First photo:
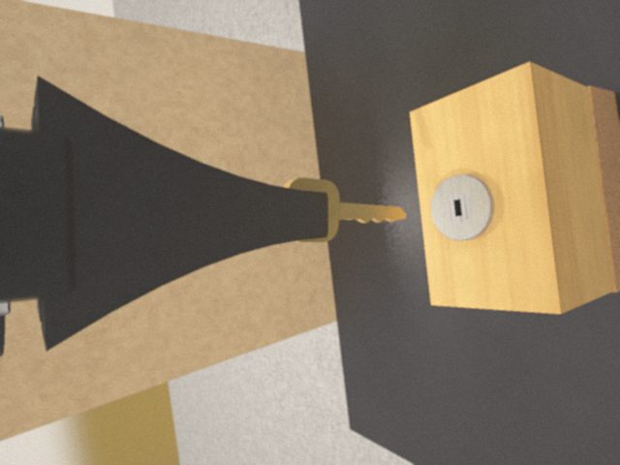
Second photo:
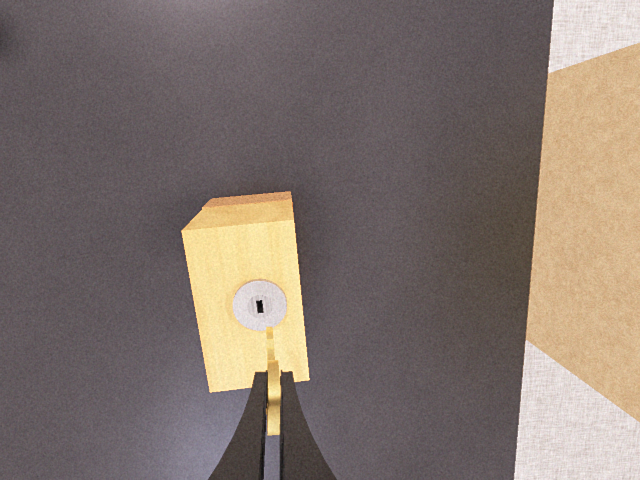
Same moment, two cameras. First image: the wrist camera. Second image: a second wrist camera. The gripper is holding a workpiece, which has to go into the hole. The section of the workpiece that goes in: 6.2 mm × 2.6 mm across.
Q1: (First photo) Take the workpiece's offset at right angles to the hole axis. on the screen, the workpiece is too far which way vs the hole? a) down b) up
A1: a

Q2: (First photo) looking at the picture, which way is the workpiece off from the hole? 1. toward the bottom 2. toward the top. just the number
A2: 1

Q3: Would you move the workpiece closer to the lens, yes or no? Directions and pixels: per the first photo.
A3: Yes

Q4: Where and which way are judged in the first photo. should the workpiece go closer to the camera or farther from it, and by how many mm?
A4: closer to the camera, 5.3 mm

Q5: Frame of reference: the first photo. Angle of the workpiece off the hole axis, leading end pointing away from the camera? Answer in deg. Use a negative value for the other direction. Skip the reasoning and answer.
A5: -3

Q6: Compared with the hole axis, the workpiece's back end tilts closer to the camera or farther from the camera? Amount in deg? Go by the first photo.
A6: 3° farther

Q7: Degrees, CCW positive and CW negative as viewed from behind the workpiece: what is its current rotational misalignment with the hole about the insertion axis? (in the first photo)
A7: -7°

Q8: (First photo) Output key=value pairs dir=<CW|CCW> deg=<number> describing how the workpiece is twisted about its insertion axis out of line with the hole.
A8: dir=CW deg=7

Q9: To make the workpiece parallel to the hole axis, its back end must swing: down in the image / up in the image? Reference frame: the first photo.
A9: down
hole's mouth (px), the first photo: [457, 207]
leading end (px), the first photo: [402, 216]
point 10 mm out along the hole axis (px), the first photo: [442, 208]
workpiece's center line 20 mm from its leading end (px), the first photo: [361, 213]
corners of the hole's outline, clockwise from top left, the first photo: [453, 200], [460, 198], [462, 215], [455, 216]
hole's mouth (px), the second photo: [259, 306]
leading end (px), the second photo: [269, 328]
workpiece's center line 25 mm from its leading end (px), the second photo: [271, 365]
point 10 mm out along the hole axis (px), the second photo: [258, 315]
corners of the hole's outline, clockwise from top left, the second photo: [255, 300], [262, 299], [263, 312], [257, 313]
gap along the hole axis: 27.1 mm
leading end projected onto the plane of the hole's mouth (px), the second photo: [270, 301]
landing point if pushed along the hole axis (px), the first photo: [446, 214]

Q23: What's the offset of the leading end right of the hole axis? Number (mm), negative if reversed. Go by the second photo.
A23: +5.0

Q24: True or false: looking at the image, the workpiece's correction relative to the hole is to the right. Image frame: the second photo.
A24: False
